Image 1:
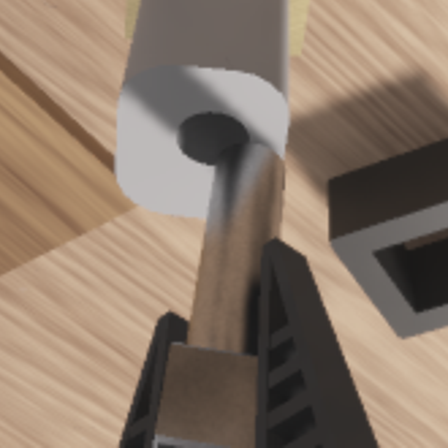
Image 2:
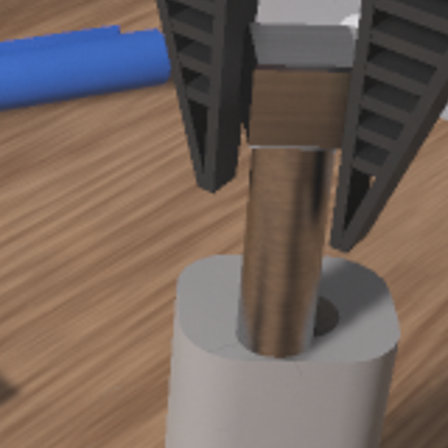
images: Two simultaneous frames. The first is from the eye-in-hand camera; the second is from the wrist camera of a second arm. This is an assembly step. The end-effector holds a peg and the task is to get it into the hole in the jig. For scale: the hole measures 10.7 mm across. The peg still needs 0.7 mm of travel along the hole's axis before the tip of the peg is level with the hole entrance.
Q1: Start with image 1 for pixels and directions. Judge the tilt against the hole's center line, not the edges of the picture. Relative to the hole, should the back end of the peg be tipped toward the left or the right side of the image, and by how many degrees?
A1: Toward the right side, 3 degrees

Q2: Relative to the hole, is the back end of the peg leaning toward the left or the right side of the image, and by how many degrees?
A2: Toward the left side, 3 degrees

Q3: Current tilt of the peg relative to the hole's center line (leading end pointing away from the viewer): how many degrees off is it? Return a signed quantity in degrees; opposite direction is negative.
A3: 0

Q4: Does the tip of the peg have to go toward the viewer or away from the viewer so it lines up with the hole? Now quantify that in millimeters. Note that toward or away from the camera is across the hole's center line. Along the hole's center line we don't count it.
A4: 4.5 mm toward

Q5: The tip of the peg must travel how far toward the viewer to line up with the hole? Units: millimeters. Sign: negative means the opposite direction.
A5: 4.5

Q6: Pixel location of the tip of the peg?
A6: [250, 168]

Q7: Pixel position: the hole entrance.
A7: [212, 139]

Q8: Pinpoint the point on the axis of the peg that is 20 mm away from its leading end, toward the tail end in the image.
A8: [235, 295]

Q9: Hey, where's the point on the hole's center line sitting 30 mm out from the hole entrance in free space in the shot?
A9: [193, 340]

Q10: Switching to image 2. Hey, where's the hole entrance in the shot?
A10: [300, 313]

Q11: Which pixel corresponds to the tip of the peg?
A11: [274, 335]

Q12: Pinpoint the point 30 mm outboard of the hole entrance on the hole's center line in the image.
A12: [326, 123]

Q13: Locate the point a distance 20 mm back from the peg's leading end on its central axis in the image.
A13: [287, 205]

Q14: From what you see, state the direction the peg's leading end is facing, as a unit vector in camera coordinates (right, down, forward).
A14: [-0.06, 0.84, 0.54]

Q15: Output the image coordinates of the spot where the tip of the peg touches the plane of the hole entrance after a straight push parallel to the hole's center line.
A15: [273, 339]

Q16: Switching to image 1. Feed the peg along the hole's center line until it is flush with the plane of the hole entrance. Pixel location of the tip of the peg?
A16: [250, 164]

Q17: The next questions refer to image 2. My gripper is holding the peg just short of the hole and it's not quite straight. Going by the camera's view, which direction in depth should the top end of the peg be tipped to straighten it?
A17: Toward the camera

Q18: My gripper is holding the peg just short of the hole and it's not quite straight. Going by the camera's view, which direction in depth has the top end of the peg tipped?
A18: Away from the camera
